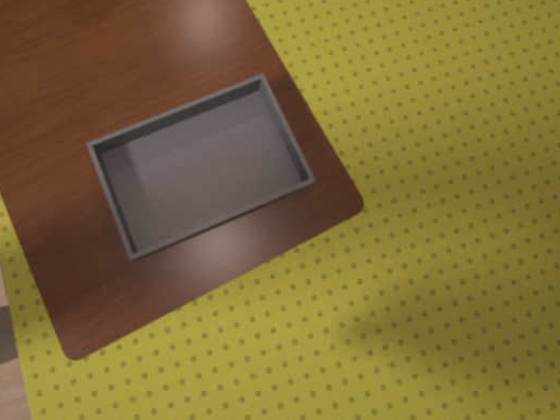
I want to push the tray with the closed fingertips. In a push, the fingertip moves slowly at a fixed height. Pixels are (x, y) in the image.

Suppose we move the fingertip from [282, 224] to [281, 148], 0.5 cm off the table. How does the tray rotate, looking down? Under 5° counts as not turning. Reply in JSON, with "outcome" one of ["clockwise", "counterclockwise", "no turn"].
{"outcome": "counterclockwise"}
